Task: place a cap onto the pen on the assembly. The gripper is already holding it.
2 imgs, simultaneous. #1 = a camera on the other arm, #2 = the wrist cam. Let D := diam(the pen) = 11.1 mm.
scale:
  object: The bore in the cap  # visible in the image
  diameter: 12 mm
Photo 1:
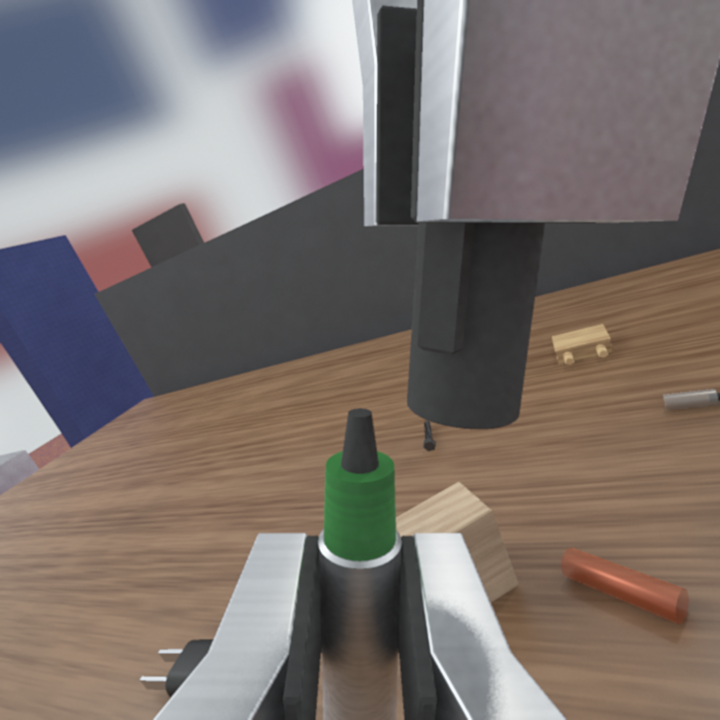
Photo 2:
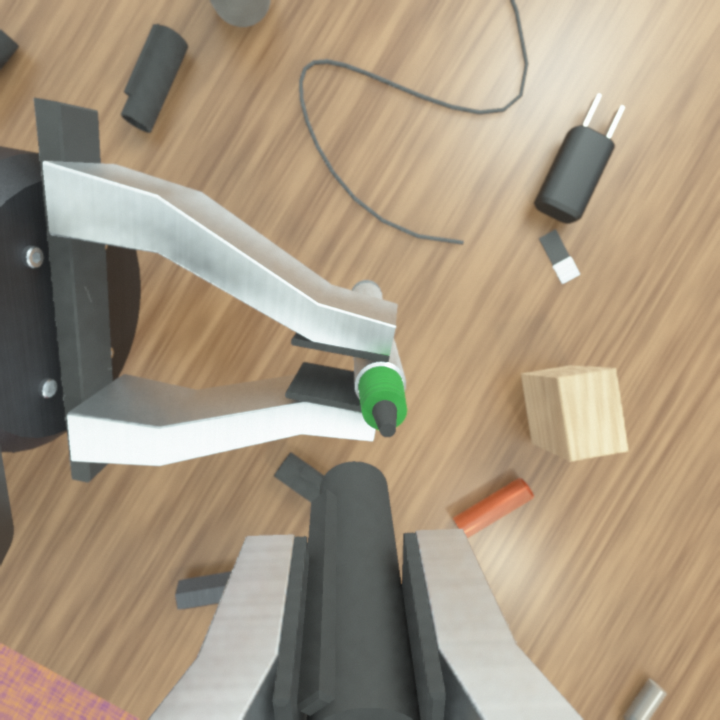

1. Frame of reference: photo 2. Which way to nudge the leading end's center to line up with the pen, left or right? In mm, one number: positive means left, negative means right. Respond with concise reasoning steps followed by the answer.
Leading end at [353, 487], pen at [387, 430]
Gap along the axis ≈ 2.5 mm
Pushed straight on, it lands at [353, 480]
Its miss has a component of 38.1 px left
Scale that way ≈ 4.82 px/mm
Offset = 38.1 / 4.82 = 7.9 mm
So: -7.9
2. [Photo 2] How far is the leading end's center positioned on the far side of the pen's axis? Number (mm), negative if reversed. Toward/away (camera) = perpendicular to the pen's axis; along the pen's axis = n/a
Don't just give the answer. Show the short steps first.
Photo 2: leading end at [353, 487], pen at [387, 430]
Photo 1: leading end at [461, 408], pen at [359, 412]
Let g be the gap along the axis, d the offset away from photo 2's camera, and s the offset to the right in photo 2
s ≈ -7.9 mm
In photo 2 it looks 10.5 mm out along the axis: 0.53 g + 0.84 d + 0.07 s = 10.5
In photo 1 it looks 0.5 mm out along the axis: 0.93 g + 0.09 d + 0.36 s = 0.5
Solving: g = 2.5 mm, d = 11.6 mm
So: 11.6
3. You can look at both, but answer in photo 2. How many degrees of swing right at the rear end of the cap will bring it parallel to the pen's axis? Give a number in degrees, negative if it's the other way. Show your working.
Leading end at [353, 487]
30 mm back along its center line: [359, 625]
If it were straight, that would be at [357, 620]
The difference has a component of 1.7 px right
At about 6.8 px/mm, that's 1.7 / 6.8 = 0.2 mm
Its rear end leans asin(0.2 / 30) = 0° that way
So: 0
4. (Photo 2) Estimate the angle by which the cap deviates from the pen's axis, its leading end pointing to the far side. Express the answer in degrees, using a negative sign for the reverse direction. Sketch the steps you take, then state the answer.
Leading end at [353, 487]
30 mm back along its center line: [359, 625]
If it were straight, that would be at [357, 620]
The difference has a component of 5.8 px to the far side
At about 4.75 px/mm, that's 5.8 / 4.75 = 1.2 mm
Its rear end leans asin(1.2 / 30) = 2° that way, so its leading end points to the near side
So: -2
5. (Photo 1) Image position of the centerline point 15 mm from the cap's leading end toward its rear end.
[473, 290]
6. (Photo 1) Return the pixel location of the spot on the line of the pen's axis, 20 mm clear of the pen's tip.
[359, 266]
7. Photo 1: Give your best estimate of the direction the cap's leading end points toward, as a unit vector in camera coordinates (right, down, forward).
[-0.04, 0.97, 0.25]
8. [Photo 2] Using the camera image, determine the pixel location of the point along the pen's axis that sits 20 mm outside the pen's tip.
[398, 496]
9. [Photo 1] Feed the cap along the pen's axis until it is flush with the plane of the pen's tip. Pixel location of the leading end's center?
[460, 427]
